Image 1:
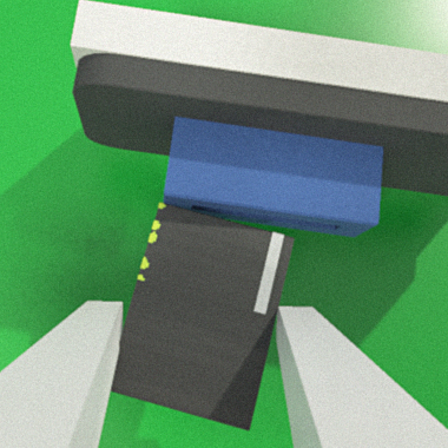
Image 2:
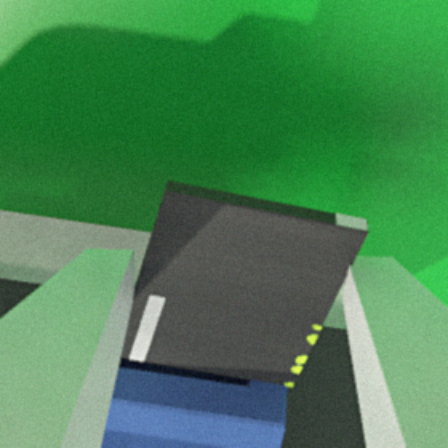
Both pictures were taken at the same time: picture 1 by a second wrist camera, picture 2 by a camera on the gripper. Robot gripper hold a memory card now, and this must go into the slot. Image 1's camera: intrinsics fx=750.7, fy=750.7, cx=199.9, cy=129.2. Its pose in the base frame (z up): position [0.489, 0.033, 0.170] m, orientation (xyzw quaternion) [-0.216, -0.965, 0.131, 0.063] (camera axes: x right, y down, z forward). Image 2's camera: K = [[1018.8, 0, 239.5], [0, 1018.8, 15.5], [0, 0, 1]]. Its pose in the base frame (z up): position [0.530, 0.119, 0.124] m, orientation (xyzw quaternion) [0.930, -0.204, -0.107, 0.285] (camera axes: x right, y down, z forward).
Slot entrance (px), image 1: (265, 217)
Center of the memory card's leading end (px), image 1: (226, 220)
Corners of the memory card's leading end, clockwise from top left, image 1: (159, 201), (294, 237), (293, 239), (160, 204)
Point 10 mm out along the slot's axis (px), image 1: (258, 274)
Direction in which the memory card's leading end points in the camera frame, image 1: [0.26, -0.92, 0.30]
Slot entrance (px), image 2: (154, 358)
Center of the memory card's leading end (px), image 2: (204, 365)
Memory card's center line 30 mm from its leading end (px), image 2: (264, 217)
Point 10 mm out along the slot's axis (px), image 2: (160, 311)
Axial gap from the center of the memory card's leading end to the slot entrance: 2 mm
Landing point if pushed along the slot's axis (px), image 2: (203, 373)
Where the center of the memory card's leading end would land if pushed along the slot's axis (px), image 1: (227, 211)

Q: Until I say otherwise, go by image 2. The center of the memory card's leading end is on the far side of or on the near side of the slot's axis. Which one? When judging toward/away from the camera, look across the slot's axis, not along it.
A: Near side

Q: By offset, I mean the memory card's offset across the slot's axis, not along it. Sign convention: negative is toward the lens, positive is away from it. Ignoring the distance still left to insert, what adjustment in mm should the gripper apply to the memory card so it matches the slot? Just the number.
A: 1

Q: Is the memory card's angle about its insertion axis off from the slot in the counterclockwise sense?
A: Yes.

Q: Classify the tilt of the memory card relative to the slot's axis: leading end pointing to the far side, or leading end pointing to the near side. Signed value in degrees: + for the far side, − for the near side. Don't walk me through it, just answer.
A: 1

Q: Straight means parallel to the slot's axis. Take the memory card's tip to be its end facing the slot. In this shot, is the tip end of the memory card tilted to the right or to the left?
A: It's tilted to the left.

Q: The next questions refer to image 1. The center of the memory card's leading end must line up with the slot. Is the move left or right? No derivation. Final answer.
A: Right

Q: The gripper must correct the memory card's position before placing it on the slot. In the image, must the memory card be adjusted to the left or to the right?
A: To the right
